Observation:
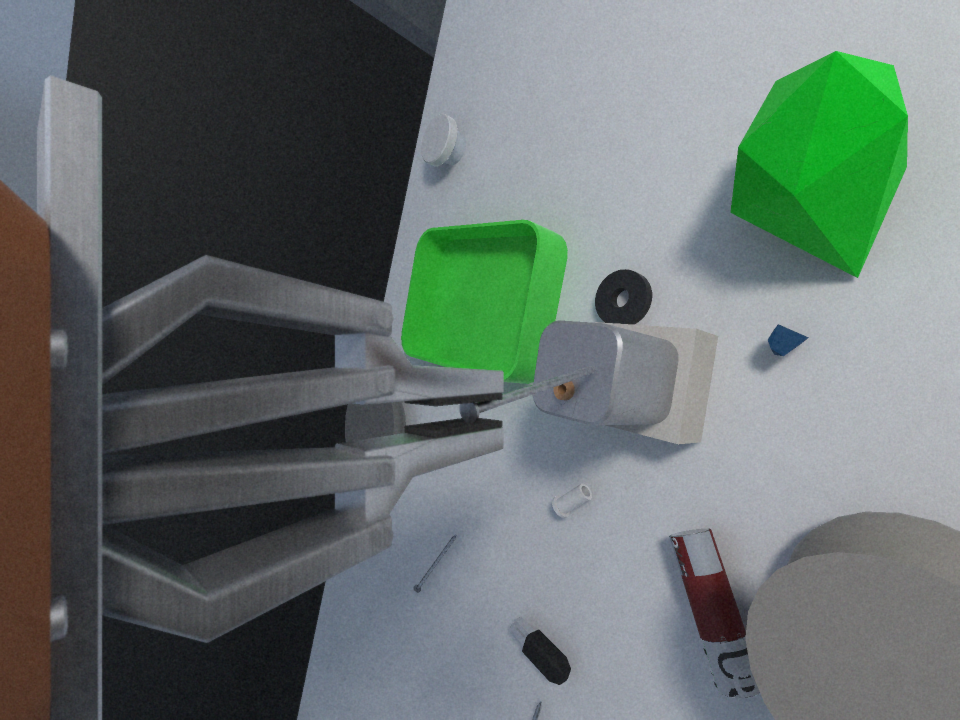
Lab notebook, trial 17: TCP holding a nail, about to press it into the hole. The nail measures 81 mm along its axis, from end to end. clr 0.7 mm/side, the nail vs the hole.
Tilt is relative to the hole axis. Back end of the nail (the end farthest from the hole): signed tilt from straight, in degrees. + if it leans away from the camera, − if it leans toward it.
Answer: -5°
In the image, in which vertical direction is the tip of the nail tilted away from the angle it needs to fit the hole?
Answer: Up
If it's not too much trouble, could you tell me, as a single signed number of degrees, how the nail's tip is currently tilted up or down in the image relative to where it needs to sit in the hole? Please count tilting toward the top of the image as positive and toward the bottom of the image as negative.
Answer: +13°
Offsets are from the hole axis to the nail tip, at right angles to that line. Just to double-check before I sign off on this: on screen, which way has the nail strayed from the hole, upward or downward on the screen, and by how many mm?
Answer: Upward, 11 mm
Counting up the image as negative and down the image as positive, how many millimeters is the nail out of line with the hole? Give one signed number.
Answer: -11 mm
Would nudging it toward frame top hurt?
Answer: Yes
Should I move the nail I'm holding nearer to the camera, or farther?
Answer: I should move it farther.
